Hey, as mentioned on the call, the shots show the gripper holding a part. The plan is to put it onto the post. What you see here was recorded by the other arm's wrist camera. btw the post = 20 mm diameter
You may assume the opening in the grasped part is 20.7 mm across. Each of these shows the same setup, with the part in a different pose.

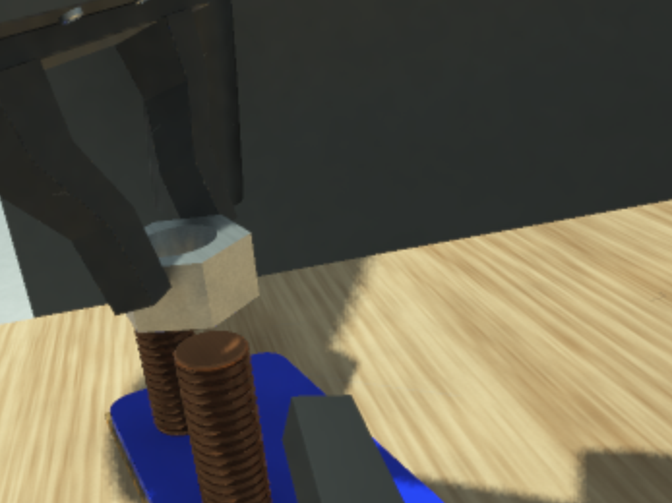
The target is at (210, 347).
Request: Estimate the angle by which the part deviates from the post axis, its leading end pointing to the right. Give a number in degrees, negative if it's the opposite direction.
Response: 0
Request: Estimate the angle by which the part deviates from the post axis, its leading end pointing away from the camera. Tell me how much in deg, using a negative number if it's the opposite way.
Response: 0
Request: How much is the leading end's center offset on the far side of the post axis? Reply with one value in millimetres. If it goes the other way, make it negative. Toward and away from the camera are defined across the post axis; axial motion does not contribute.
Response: 4
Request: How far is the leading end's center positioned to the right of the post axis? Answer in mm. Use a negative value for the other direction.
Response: -4
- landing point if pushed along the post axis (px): (194, 341)

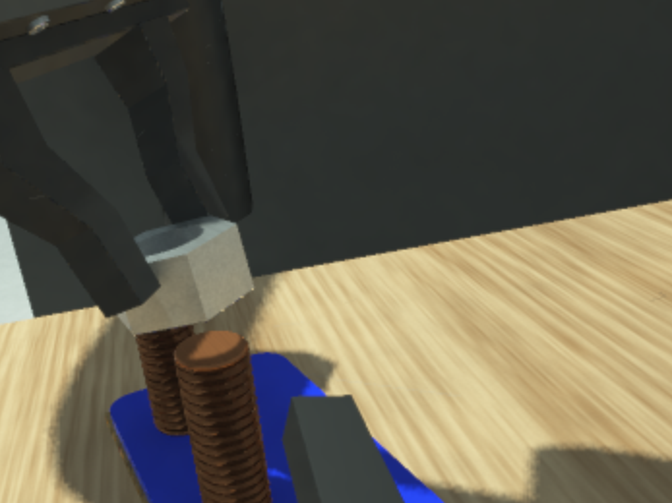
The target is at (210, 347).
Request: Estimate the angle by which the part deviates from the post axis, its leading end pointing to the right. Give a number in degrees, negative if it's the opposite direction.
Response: 6
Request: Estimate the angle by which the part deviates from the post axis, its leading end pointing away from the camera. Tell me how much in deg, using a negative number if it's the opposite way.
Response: -6
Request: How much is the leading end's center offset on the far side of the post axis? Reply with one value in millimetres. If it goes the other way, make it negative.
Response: 3
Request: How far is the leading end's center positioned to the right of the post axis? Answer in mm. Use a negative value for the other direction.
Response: -5
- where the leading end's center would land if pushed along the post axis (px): (191, 345)

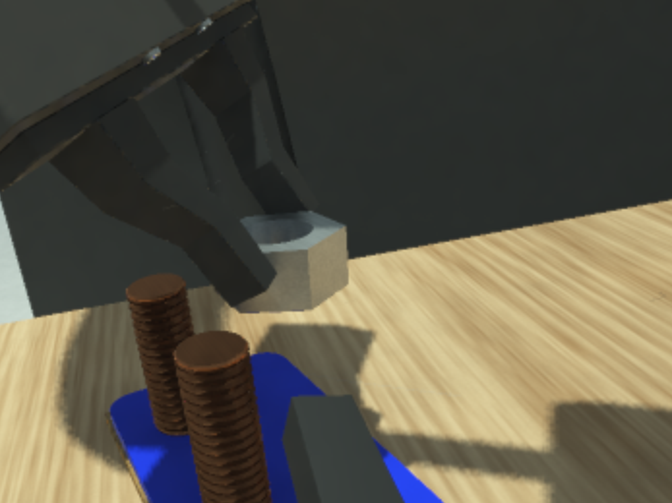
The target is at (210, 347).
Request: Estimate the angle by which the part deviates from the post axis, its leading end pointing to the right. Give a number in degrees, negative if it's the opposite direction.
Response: -2
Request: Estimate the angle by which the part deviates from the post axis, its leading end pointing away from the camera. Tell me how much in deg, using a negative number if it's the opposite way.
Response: -2
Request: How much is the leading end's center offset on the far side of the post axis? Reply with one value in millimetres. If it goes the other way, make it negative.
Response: 24
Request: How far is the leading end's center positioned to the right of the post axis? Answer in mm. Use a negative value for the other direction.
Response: 20
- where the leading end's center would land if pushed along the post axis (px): (280, 297)

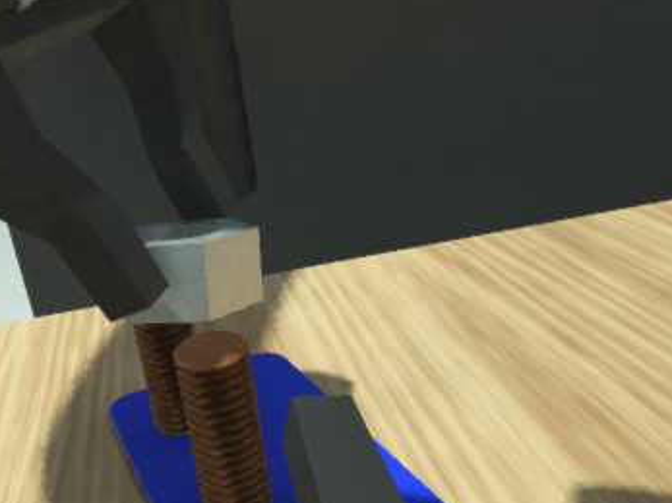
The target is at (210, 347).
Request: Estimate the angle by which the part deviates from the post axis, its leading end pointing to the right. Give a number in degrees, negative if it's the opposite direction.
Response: -5
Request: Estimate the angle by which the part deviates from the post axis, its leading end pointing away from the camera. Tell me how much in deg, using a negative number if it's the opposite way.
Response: -10
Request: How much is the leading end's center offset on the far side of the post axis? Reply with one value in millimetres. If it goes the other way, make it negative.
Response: -10
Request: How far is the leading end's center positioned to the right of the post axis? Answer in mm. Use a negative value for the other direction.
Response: -5
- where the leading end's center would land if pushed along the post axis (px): (195, 370)

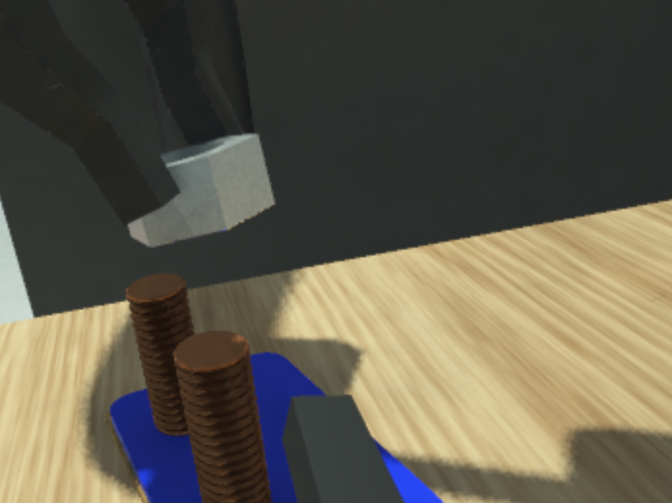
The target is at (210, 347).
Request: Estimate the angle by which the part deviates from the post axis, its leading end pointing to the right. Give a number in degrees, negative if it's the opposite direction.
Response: 5
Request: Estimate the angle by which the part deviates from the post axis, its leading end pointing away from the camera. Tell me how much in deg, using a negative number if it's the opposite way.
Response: -7
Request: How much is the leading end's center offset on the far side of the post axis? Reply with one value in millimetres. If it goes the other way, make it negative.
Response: 7
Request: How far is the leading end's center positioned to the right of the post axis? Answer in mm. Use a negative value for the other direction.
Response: 3
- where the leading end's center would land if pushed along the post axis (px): (219, 333)

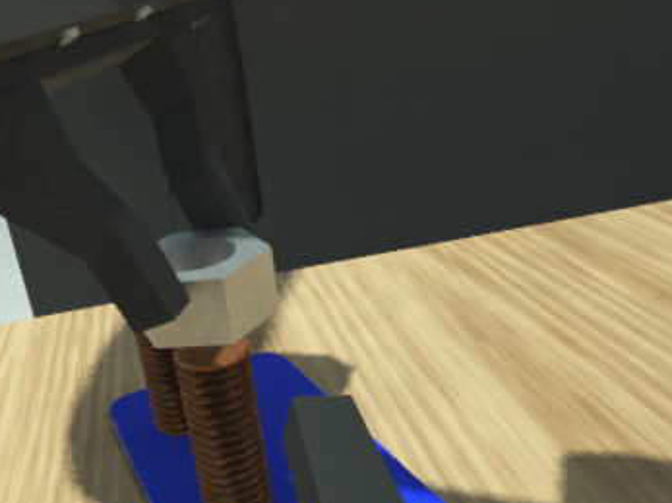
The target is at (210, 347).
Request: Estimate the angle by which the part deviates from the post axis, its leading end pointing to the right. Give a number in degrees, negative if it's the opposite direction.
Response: 0
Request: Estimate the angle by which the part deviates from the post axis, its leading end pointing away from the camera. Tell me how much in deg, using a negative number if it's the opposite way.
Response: 0
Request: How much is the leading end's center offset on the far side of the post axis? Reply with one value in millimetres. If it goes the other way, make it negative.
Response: 0
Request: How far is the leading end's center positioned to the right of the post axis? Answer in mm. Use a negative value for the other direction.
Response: 0
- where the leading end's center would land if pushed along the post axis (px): (210, 347)
